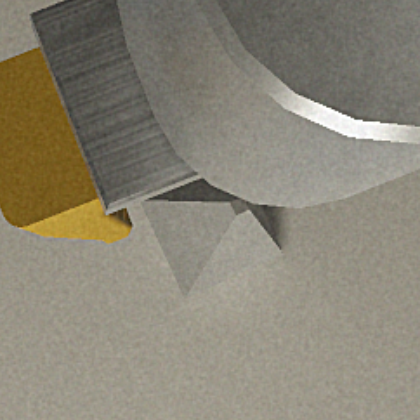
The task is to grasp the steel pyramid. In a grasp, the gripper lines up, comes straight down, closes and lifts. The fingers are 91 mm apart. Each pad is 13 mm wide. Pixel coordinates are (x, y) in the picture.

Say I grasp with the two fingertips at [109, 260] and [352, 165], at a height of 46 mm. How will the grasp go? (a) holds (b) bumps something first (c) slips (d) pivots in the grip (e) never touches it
a
